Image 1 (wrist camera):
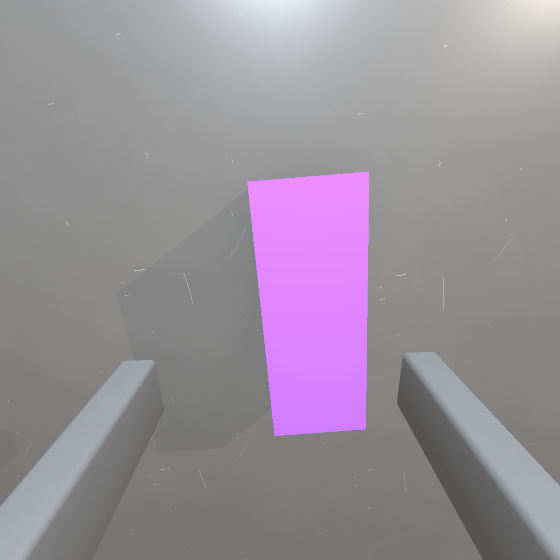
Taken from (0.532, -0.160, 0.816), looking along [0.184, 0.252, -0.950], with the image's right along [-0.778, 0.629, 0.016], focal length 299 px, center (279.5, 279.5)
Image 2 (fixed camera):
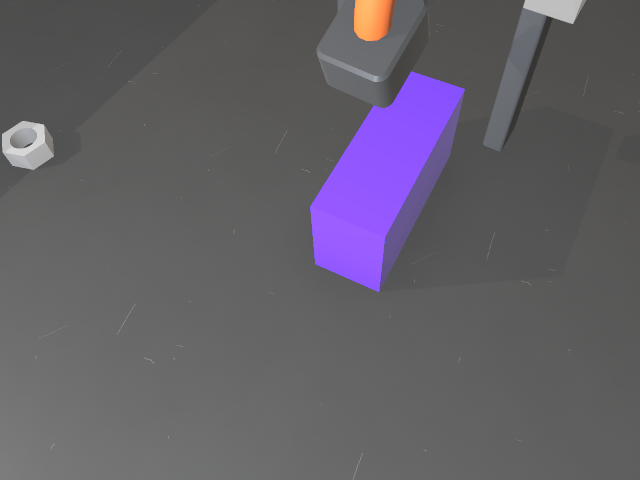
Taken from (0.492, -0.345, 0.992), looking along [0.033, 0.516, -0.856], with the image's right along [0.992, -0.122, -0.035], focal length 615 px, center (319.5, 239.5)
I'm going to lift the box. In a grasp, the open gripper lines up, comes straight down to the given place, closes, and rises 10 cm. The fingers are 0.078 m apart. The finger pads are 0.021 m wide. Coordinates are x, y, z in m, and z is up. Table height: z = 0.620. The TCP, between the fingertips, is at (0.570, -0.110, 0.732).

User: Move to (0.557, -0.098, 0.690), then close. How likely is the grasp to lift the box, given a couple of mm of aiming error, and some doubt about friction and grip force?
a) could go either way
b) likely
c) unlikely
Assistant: c
